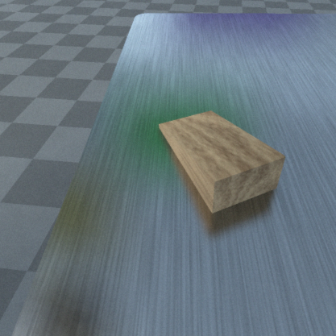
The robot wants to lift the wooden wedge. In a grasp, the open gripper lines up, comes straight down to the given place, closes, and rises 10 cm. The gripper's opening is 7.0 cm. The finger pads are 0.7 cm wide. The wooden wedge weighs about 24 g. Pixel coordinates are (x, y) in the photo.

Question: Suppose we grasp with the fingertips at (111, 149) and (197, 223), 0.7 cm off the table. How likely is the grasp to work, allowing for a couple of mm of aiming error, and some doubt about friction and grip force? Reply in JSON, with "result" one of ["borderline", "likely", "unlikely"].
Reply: {"result": "unlikely"}
